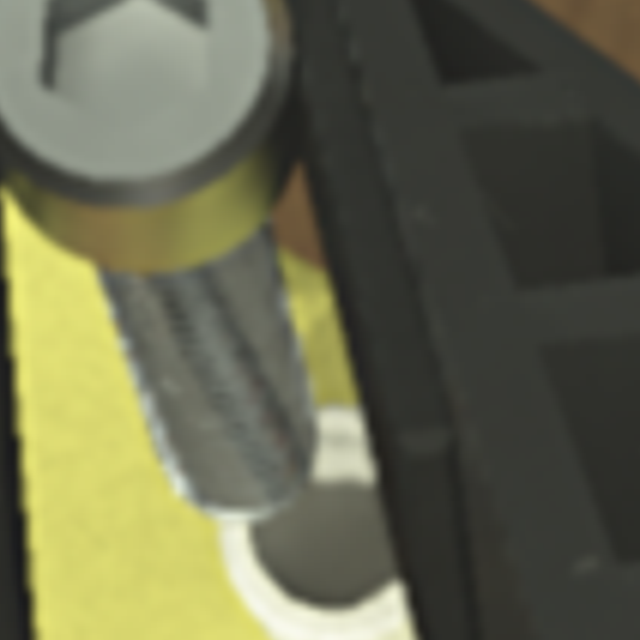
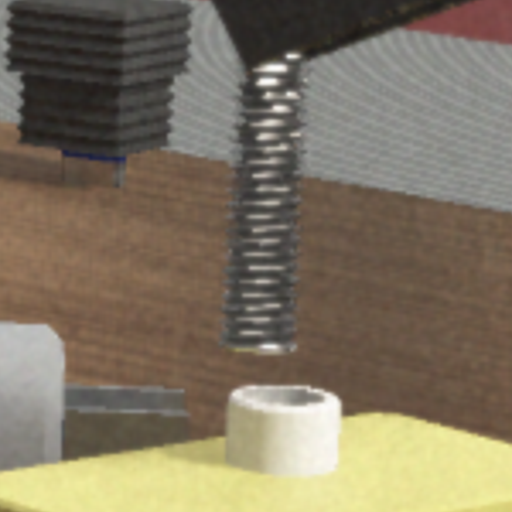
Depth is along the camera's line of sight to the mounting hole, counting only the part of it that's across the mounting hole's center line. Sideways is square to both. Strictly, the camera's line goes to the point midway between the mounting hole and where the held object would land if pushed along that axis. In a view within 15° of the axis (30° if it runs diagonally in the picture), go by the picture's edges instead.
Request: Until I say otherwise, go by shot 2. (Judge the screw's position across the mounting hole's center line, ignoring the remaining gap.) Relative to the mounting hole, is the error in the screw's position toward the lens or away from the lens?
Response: Toward the lens

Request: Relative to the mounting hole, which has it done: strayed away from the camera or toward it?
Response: toward

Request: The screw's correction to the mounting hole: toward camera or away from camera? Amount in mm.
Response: Away from camera, 3 mm.

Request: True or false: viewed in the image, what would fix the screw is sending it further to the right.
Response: True

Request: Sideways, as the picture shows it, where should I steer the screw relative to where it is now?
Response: Further right

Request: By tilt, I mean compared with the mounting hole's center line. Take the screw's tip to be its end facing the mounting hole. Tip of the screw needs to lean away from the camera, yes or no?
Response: Yes

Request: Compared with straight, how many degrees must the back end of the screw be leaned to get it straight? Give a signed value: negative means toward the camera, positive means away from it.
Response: -6°

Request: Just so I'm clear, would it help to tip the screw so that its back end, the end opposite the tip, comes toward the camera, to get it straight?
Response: Yes
